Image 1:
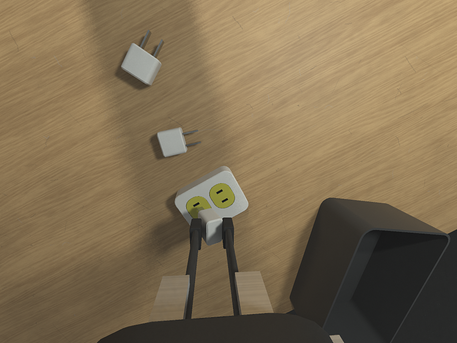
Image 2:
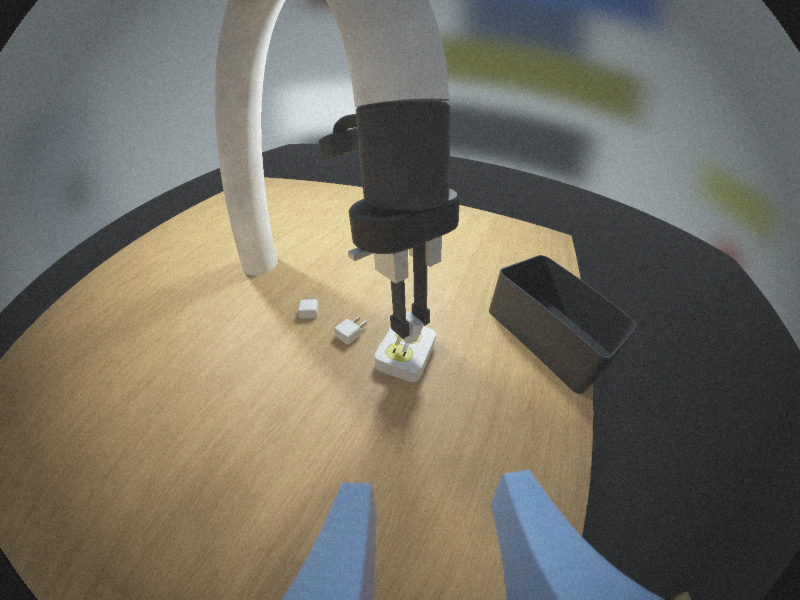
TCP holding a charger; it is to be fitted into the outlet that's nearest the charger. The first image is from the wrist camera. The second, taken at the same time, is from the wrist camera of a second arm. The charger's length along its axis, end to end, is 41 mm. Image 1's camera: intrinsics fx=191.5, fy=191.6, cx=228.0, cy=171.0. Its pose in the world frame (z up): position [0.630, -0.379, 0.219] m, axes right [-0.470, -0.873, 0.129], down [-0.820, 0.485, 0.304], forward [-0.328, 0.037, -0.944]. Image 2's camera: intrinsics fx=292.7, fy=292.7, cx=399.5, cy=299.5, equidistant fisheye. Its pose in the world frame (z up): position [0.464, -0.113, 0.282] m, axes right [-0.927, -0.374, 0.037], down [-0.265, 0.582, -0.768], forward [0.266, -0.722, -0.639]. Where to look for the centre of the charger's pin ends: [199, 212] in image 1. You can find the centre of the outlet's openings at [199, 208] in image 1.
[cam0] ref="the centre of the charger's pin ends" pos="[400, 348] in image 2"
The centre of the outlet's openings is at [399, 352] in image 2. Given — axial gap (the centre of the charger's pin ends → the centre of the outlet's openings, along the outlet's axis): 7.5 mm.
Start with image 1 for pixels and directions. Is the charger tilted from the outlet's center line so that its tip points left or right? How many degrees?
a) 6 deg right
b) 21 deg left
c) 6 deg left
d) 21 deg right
b
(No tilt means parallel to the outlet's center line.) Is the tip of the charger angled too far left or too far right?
Too far left
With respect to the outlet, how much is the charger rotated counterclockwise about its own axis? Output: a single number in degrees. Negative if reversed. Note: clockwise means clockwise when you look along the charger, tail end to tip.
-29
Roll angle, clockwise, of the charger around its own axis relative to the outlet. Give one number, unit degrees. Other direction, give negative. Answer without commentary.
29
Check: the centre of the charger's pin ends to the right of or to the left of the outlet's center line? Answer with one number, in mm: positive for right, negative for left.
0.4
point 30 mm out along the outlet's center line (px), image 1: [198, 223]
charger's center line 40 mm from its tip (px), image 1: [214, 231]
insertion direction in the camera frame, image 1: [-0.13, -0.30, 0.94]
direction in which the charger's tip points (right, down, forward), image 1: [-0.48, -0.27, 0.83]
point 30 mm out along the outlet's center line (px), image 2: [400, 334]
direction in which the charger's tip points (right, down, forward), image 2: [-0.31, 0.86, 0.41]
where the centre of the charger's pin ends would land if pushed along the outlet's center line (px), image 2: [400, 352]
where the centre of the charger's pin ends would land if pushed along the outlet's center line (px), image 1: [199, 209]
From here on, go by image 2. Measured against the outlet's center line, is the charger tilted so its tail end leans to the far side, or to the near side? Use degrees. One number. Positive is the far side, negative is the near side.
15
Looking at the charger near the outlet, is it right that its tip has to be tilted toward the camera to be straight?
No
